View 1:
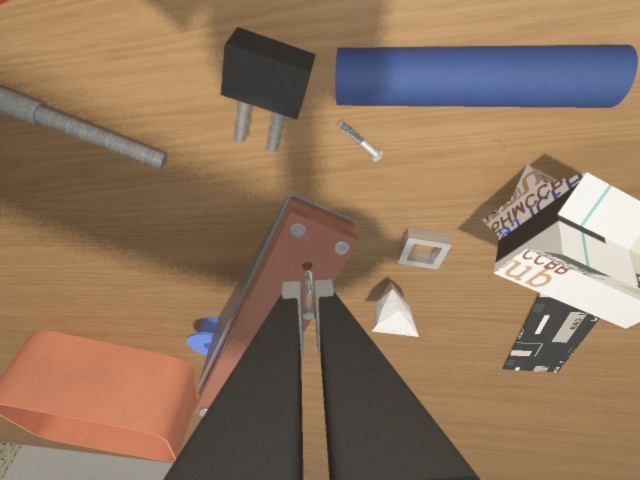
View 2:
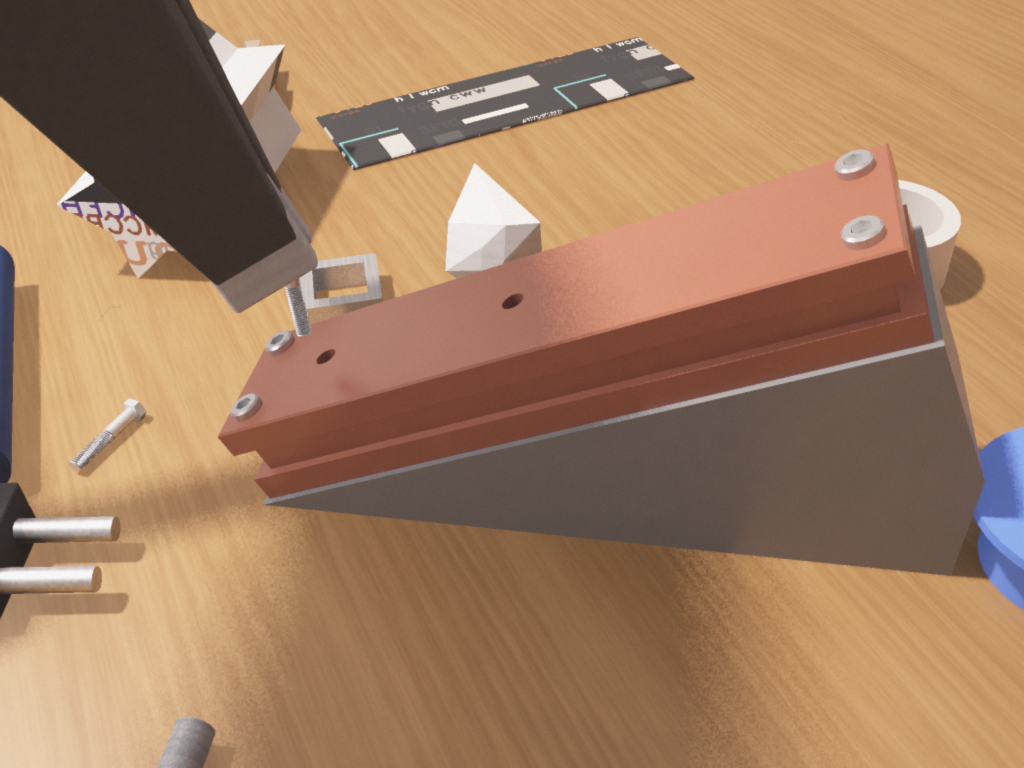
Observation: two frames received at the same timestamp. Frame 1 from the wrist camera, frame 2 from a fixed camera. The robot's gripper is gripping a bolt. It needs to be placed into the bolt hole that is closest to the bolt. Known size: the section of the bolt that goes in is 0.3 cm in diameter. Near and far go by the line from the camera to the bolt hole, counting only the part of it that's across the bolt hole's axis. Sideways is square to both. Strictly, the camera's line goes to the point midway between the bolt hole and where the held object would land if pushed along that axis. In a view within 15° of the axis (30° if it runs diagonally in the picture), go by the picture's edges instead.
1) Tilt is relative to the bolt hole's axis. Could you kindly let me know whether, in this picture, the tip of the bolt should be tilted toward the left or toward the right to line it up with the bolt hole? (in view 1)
The tip should be tilted toward the left.

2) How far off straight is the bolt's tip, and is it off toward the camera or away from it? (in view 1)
21°, toward the camera

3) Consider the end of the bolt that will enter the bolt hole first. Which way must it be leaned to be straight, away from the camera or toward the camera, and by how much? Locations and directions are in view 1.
Away from the camera, 21°

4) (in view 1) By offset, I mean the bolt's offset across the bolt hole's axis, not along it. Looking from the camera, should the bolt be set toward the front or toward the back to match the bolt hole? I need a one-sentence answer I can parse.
It should be set toward the back.
